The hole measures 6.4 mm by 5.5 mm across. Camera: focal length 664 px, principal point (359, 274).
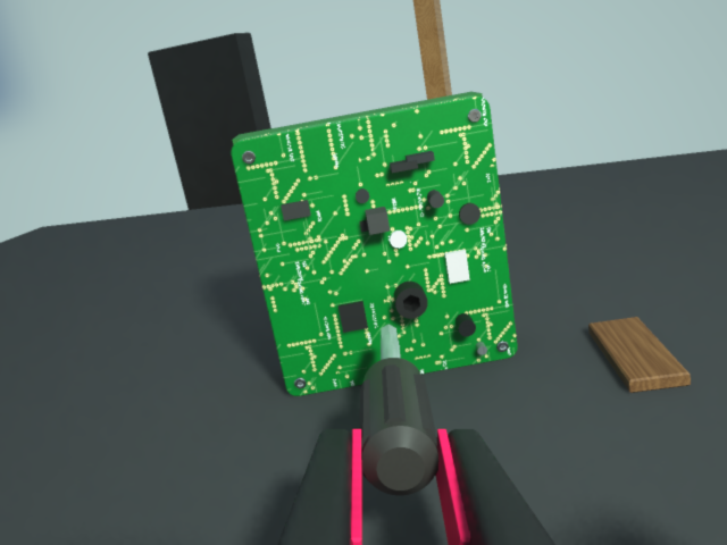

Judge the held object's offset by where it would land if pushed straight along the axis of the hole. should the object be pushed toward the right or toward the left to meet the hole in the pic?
toward the right
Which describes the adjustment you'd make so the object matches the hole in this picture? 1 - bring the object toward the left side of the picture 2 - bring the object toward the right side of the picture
2
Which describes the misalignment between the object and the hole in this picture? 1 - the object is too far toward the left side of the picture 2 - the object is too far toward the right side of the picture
1
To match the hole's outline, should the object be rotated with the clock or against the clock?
against
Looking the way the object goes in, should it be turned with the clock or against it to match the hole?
Against it
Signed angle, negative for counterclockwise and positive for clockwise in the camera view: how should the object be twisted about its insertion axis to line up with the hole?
-10°
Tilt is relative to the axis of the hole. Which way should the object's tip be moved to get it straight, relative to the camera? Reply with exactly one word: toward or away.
toward
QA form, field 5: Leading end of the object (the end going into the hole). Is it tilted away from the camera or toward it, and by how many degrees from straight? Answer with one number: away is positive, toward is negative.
4°
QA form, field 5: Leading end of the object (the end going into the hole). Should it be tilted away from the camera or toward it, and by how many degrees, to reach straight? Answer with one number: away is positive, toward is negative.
-4°
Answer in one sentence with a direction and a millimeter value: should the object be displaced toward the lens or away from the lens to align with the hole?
It should be displaced 1.9 mm toward the lens.
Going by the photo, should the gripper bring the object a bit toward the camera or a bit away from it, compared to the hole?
A bit toward the camera, 1.9 mm.
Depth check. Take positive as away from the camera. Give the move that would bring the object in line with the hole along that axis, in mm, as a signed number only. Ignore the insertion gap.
-1.9
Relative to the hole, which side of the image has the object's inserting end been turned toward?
Right
